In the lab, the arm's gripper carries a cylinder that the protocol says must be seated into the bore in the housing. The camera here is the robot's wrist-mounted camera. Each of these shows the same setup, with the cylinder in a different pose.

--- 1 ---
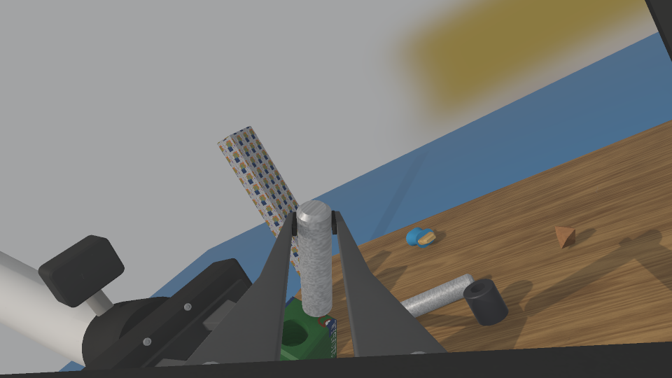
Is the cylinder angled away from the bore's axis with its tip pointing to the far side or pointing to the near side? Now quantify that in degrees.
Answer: 0°
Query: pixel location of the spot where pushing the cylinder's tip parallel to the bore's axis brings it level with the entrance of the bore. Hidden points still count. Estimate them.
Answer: (317, 310)
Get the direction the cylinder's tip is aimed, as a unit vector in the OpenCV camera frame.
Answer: [0.00, 0.81, 0.58]

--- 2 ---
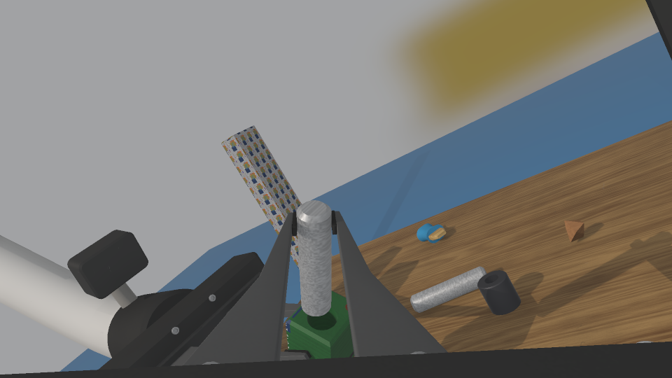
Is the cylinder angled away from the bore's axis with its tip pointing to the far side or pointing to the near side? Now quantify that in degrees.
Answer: 1° to the far side
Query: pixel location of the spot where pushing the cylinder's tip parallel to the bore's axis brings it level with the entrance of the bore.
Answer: (316, 317)
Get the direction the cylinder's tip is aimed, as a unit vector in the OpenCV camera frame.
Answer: [-0.01, 0.81, 0.59]

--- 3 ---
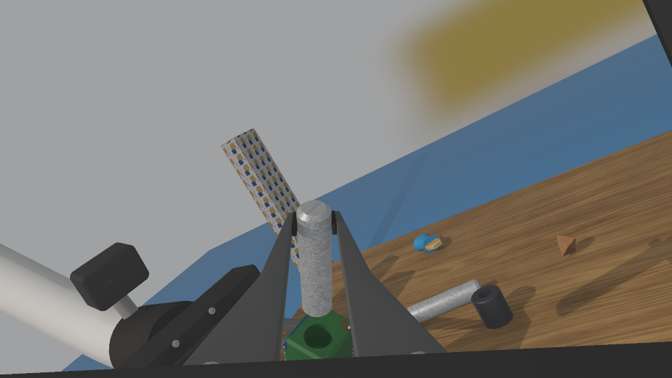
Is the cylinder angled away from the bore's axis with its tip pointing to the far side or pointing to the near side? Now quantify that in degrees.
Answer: 0°
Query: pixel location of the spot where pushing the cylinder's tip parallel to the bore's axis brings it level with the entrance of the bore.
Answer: (318, 335)
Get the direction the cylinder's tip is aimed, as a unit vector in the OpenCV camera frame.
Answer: [0.00, 0.81, 0.58]

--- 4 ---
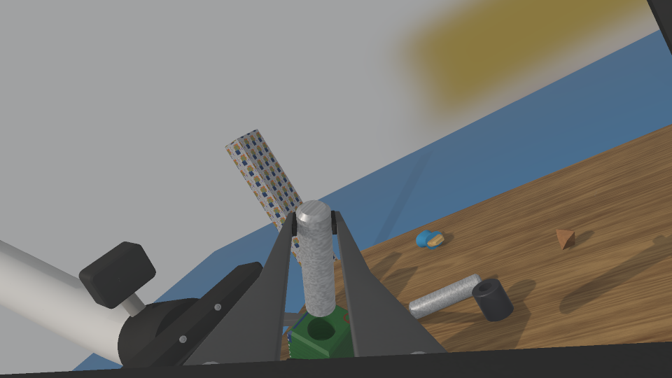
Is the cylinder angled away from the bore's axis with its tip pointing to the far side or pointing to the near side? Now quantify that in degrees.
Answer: 0°
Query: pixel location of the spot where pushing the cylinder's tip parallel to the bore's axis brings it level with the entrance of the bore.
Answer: (322, 338)
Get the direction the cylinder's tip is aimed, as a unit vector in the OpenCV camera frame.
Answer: [0.03, 0.81, 0.58]
